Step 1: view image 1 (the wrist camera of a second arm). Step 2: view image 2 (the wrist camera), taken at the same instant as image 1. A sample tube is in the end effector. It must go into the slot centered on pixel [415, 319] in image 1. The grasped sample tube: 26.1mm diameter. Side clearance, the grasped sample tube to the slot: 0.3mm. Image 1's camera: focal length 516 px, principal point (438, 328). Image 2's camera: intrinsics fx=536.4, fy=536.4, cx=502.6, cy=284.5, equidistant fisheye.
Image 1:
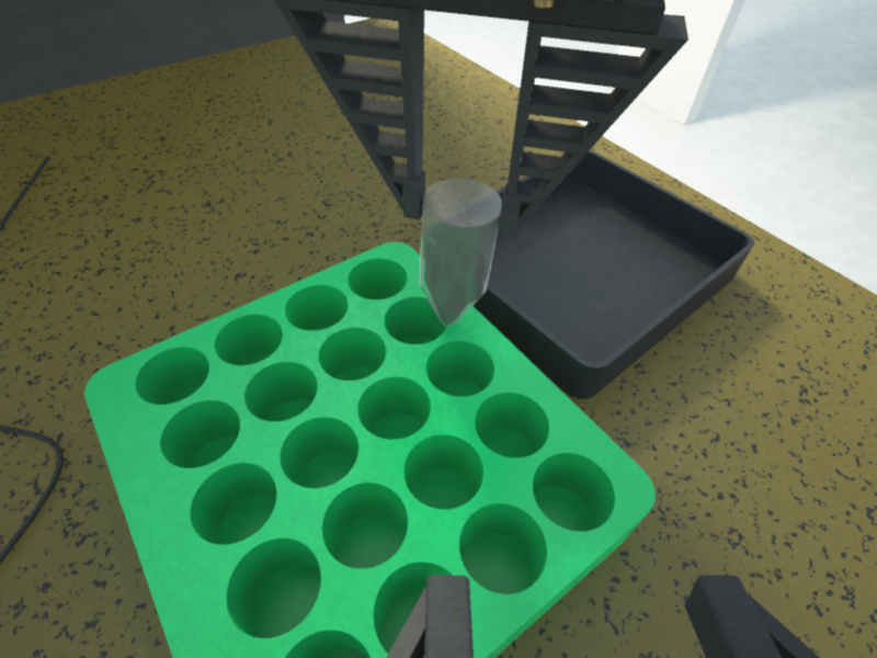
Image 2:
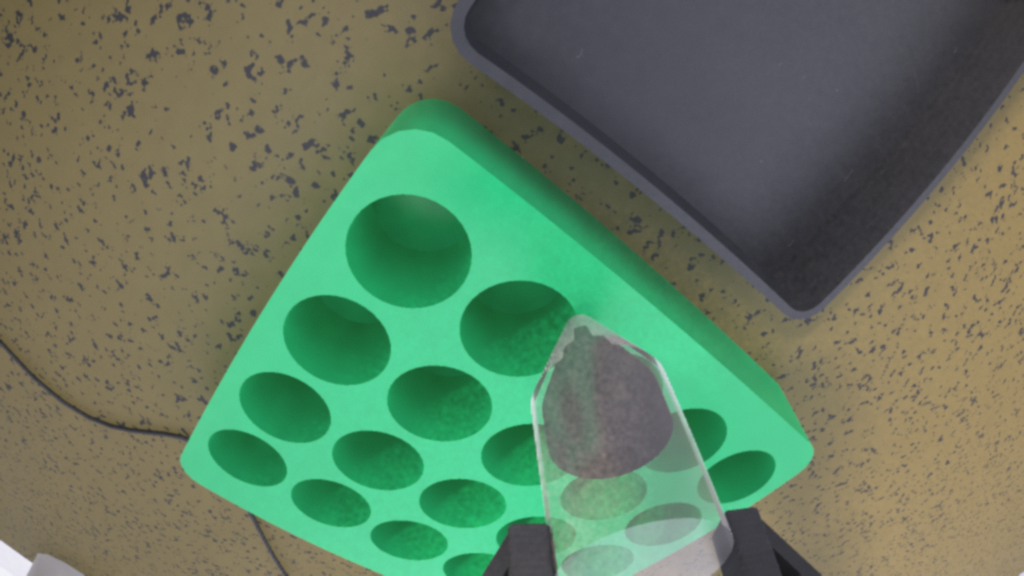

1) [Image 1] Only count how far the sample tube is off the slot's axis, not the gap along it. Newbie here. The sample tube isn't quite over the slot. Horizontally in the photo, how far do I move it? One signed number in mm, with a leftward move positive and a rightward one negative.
+13.5 mm

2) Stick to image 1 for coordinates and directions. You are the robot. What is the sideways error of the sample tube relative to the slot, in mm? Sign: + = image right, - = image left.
+13.5 mm

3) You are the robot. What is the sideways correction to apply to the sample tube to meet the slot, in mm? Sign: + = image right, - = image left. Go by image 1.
-13.5 mm

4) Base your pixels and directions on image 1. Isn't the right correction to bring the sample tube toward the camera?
No

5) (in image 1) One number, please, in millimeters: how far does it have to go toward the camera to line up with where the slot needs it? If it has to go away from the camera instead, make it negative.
-1.2 mm

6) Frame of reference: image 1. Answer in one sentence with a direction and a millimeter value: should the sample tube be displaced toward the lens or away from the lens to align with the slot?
It should be displaced 1.2 mm away from the lens.

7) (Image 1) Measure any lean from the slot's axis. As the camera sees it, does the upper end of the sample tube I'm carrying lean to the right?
Yes

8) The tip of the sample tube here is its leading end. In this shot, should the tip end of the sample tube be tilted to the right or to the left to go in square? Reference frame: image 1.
It should be tilted to the right.

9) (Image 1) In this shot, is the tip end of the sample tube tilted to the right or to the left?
It's tilted to the left.
